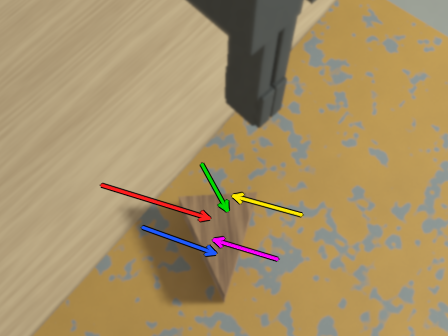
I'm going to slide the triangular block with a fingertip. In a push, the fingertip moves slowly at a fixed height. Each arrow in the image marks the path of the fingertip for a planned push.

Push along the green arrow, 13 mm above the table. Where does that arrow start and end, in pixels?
From (202, 164) to (227, 210)

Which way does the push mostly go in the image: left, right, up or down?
down

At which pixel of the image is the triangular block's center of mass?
(219, 232)

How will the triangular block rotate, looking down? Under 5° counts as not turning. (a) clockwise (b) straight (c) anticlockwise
a
